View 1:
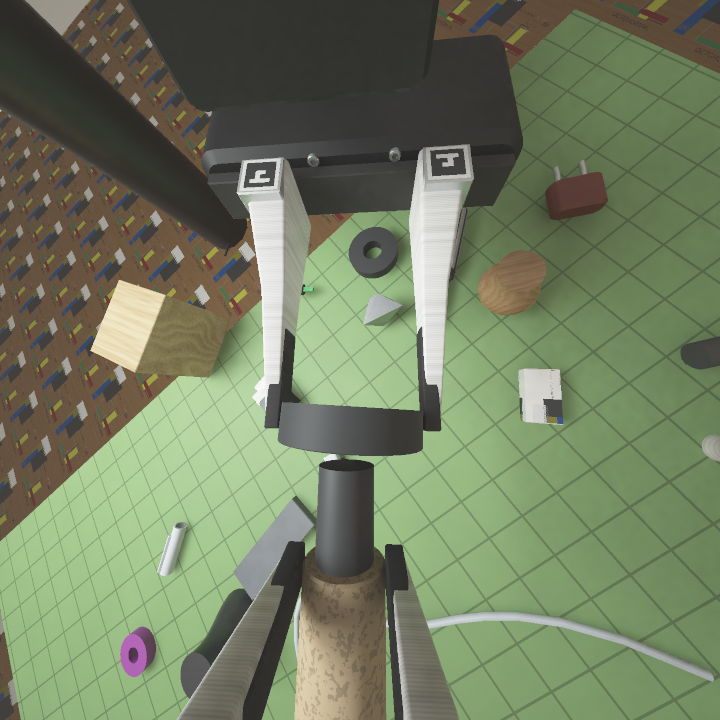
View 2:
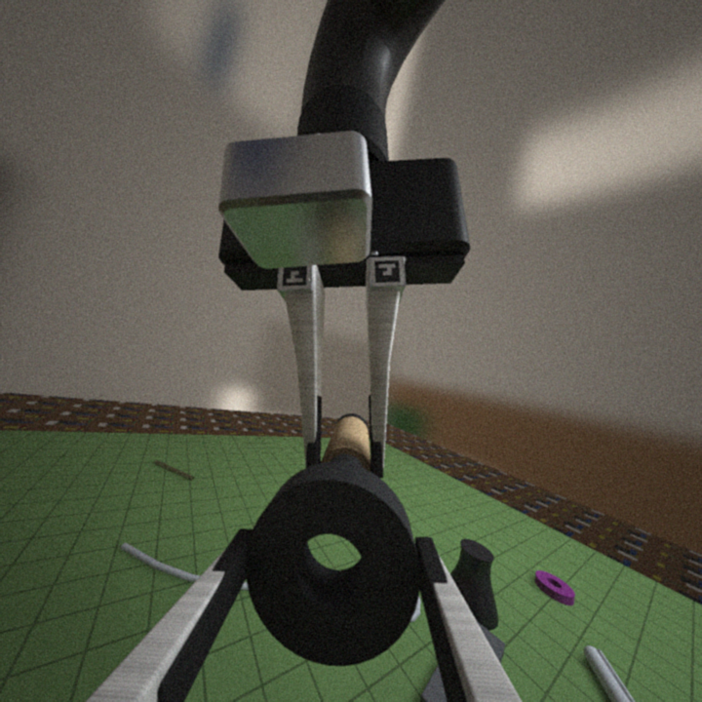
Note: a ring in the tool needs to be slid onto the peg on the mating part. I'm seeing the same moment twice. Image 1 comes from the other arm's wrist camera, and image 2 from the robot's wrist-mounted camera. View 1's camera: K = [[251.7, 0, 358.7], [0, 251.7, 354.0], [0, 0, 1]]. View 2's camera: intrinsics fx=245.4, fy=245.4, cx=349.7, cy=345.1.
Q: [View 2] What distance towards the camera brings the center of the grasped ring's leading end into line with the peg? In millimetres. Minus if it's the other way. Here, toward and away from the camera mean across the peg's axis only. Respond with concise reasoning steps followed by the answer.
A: View 2: leading end at (336, 538), peg at (339, 507)
View 1: leading end at (350, 442), peg at (346, 464)
Let g be the gap along the axis, d the offset away from view 2's camera, and s the offset to the right in view 2
s ≈ 0.5 mm
In view 2 it looks 8.7 mm out along the axis: 0.5 g + 0.86 d = 8.7
In view 1 it looks 7.2 mm out along the axis: 0.98 g + 0.2 d + 0.05 s = 7.2
Solving: g = 6.0 mm, d = 6.6 mm
=> 6.6
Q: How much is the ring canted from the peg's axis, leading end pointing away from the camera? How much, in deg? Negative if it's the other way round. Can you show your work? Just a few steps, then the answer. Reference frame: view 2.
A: If it were straight, the ring would be seen about 35° from end-on
It's seen about 36° from end-on
Its tail end leans 36 - 35 = 1° farther from the camera, so its leading end points closer to the camera
=> -1
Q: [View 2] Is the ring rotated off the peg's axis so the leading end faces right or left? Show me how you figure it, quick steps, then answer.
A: Leading end at (336, 538)
10 mm back along its center line: (331, 563)
If it were straight, that would be at (332, 563)
The difference has a component of 1.5 px left
At about 3.45 px/mm, that's 1.5 / 3.45 = 0.4 mm
Its tail end leans asin(0.4 / 10) = 2° that way, so its leading end points right
=> right
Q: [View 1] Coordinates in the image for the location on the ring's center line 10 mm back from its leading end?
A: (352, 413)
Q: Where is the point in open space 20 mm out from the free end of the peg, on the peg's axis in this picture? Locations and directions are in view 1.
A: (348, 401)
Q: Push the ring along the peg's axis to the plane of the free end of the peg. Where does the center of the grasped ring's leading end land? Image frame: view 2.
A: (338, 526)
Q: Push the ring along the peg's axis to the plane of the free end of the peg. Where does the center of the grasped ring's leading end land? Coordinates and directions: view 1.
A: (350, 460)
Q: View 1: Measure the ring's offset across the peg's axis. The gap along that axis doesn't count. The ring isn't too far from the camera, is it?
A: Yes, it is.
